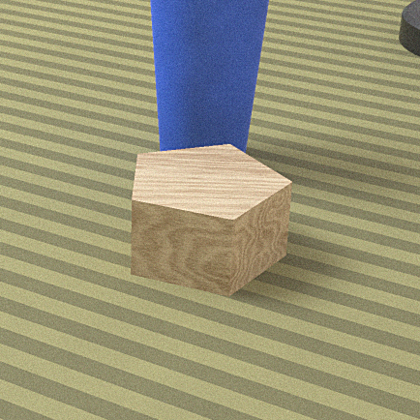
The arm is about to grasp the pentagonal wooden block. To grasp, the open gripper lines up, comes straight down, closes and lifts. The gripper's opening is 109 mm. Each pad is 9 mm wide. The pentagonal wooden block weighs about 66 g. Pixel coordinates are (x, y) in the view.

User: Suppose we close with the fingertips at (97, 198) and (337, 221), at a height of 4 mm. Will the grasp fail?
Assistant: Yes.
